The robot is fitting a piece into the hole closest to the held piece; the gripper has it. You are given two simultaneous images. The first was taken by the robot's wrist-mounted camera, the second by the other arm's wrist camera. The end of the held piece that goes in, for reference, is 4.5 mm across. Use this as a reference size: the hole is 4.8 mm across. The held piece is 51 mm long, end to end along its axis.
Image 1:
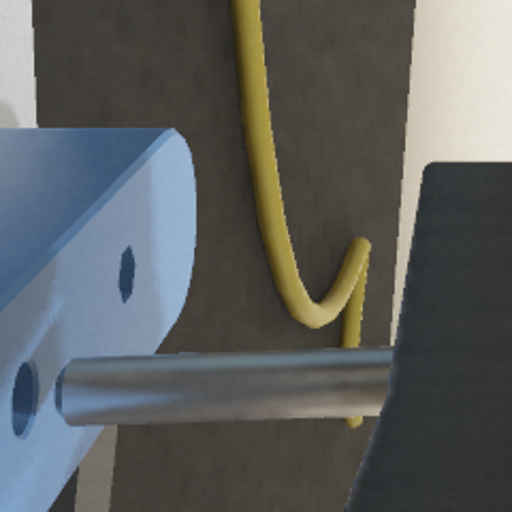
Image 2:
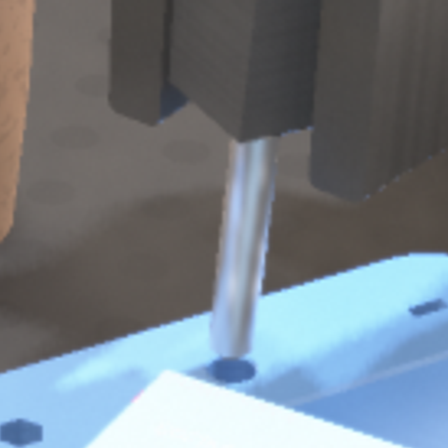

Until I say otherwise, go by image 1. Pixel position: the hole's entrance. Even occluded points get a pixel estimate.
x=25, y=398
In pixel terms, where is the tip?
x=62, y=392
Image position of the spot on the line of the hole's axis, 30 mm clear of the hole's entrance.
x=469, y=398
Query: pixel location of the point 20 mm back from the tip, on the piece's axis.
x=355, y=381
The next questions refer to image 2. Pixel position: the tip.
x=229, y=350
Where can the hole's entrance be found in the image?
x=232, y=367
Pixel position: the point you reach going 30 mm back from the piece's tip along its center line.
x=262, y=86
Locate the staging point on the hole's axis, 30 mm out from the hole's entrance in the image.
x=249, y=101
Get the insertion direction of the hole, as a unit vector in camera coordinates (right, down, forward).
[-0.05, 0.80, 0.60]
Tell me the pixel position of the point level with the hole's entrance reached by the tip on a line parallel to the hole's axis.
x=228, y=370
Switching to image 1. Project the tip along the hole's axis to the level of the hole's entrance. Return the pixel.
x=28, y=392
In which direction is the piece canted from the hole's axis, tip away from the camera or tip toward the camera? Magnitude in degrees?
Away, 2°
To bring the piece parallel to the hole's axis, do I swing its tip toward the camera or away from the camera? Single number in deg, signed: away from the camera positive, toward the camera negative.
-2
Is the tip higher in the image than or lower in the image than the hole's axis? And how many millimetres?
Higher, 0.4 mm
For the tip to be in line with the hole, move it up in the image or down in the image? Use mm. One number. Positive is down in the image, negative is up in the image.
0.4
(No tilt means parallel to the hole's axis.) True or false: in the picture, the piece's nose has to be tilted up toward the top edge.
True
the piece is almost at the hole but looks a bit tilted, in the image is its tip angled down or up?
its tip is angled down.
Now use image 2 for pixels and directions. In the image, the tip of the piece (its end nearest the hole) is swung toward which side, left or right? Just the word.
left
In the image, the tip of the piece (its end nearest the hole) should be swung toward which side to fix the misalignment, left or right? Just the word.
right
